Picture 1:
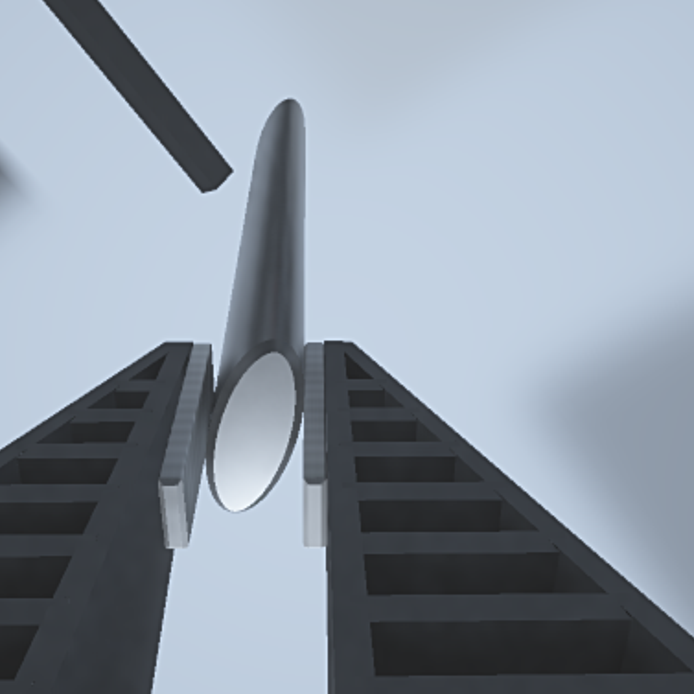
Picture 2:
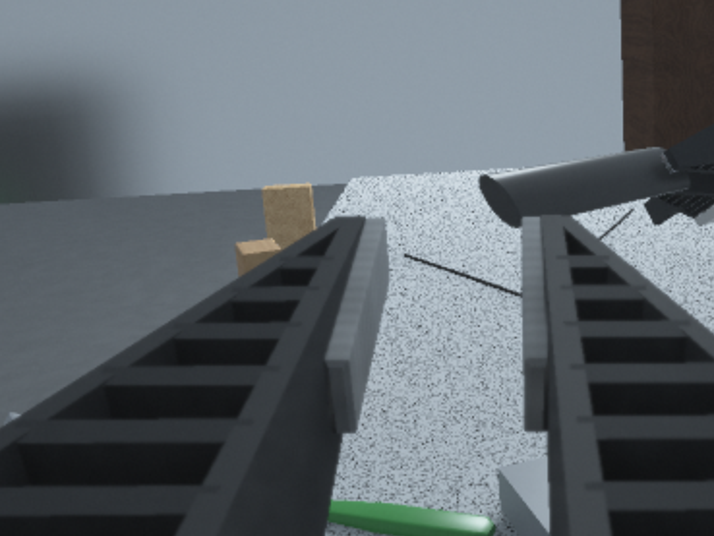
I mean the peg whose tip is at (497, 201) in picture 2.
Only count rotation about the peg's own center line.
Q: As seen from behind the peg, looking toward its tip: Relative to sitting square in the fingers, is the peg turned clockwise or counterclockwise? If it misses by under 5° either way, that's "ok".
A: Clockwise
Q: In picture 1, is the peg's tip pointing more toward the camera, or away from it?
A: Away
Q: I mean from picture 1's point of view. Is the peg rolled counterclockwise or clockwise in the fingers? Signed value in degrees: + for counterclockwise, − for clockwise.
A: -15.1
